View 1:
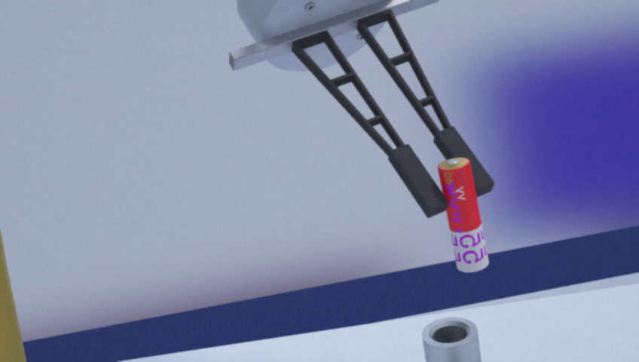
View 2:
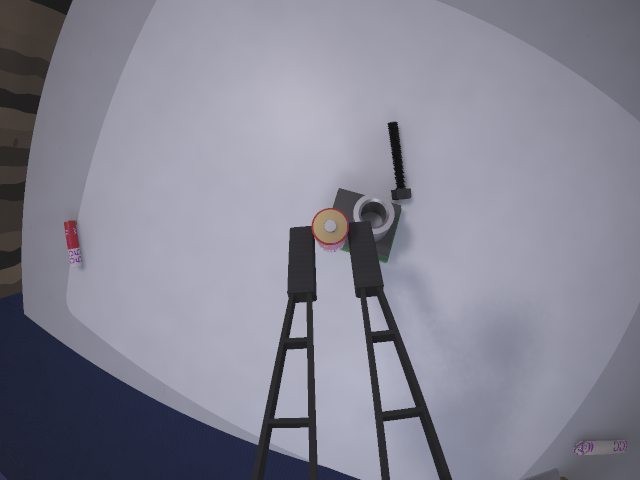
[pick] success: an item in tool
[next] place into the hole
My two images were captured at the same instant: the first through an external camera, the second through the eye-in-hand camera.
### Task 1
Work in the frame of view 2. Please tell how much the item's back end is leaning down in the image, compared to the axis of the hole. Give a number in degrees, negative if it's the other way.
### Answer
3
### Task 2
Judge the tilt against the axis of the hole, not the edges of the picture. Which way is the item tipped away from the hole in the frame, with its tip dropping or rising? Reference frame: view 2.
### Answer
rising
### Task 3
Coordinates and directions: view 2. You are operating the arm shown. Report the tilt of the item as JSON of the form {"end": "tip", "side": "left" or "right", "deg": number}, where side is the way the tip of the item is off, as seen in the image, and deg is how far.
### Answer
{"end": "tip", "side": "left", "deg": 3}
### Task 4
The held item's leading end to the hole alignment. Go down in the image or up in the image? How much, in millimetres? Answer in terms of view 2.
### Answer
17.3 mm up
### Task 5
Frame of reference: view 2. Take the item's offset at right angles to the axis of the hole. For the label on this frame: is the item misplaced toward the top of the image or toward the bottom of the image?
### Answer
Bottom
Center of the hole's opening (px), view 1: (449, 331)
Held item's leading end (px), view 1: (473, 265)
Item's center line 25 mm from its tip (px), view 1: (463, 215)
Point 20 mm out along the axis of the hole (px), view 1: (444, 291)
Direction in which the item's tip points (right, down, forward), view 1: [0.23, 0.91, 0.34]
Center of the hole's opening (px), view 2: (374, 213)
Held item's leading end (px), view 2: (331, 239)
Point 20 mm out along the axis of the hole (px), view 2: (376, 205)
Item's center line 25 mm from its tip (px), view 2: (330, 233)
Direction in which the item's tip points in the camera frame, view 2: [0.04, 0.10, 0.99]
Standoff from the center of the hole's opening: 17.2 mm
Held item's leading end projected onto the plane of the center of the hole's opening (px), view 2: (333, 243)
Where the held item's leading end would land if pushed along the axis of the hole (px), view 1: (476, 298)
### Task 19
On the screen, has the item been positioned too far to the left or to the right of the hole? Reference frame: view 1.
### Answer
It has been positioned too far to the right.
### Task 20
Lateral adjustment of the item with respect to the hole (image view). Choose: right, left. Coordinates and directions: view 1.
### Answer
Left
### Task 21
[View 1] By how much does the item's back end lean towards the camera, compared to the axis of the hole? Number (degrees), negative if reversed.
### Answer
-1
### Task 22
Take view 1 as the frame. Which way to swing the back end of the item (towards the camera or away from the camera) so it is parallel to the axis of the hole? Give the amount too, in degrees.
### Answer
1° towards
